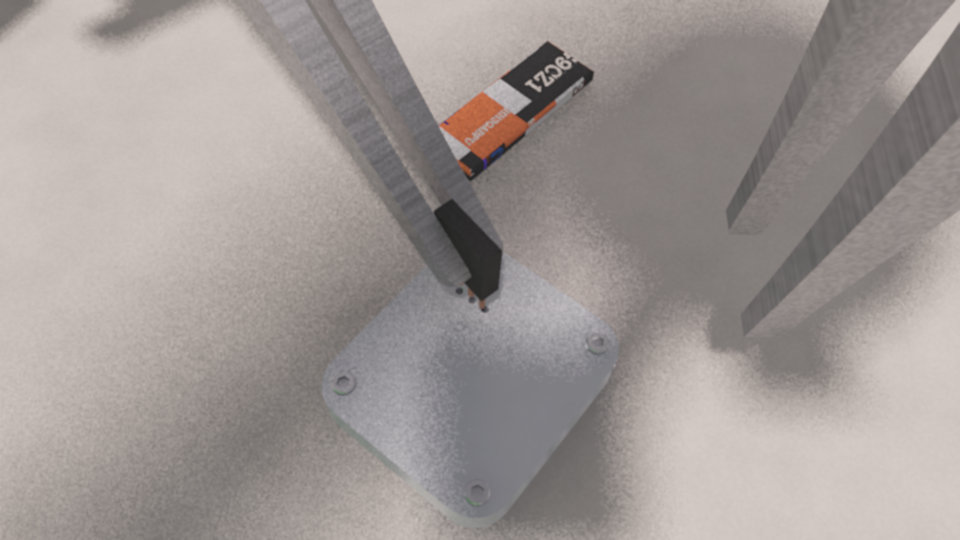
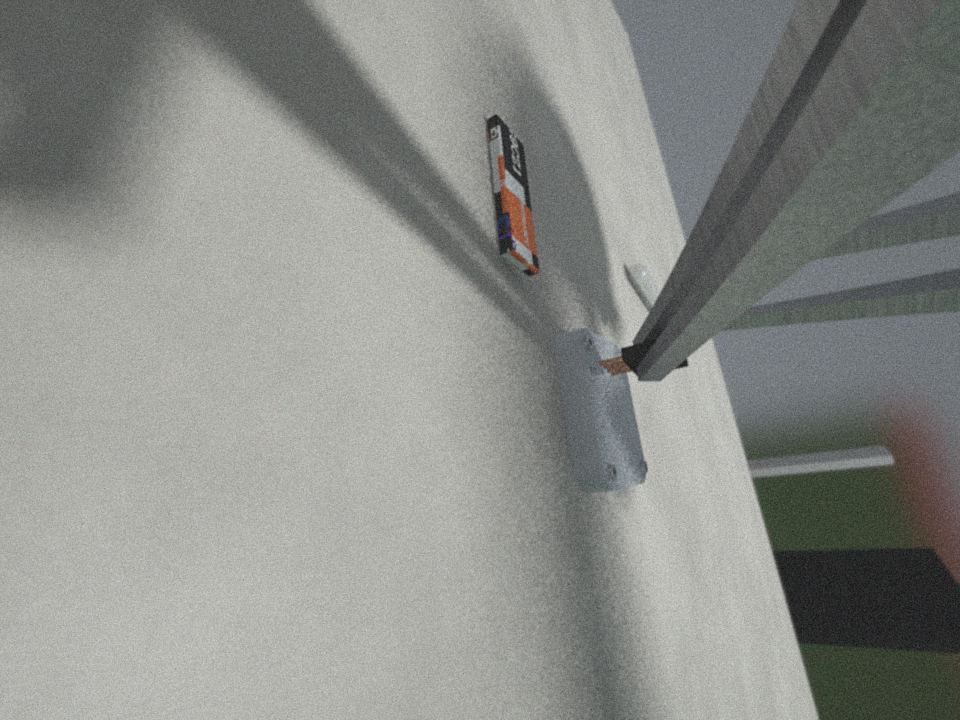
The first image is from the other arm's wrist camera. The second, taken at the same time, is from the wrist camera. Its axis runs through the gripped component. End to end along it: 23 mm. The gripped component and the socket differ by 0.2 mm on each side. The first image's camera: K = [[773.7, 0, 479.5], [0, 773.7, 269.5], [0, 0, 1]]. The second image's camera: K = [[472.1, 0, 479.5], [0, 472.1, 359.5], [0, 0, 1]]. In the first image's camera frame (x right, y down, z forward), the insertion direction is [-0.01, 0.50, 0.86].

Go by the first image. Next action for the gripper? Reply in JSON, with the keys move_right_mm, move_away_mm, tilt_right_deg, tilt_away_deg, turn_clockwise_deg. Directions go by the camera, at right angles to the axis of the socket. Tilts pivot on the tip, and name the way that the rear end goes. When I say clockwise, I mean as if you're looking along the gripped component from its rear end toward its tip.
{"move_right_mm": 0.0, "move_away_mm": -0.1, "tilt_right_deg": -1, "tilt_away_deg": 0, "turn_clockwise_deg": -12}
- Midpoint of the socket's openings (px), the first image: [465, 295]
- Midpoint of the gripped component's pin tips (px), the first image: [465, 288]
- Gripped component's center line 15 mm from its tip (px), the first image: [467, 251]
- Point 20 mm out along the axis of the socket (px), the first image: [465, 245]
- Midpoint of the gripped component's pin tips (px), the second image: [605, 368]
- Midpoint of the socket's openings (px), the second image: [597, 371]
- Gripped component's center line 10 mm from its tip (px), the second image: [637, 361]
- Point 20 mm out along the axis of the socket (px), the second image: [661, 356]
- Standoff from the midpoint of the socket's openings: 3 mm
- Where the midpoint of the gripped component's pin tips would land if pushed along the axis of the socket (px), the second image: [597, 370]
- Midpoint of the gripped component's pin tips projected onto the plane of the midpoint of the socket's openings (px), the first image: [465, 294]
